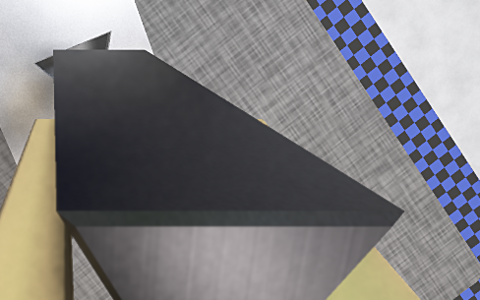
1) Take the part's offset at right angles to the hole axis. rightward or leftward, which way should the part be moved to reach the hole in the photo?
leftward
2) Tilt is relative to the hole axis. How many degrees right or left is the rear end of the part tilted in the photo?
3° left.
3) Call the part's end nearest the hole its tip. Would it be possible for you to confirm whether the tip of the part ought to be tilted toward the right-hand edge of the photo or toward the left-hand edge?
It ought to be tilted toward the left-hand edge.
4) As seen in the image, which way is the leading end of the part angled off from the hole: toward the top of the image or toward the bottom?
top
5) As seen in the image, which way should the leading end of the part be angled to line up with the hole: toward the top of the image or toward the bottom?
bottom
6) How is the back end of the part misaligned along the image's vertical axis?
Tilted down
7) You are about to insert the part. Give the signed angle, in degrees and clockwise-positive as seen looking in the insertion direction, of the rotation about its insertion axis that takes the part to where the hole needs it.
-22°
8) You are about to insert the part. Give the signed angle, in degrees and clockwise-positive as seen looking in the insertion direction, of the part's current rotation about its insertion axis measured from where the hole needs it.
+22°
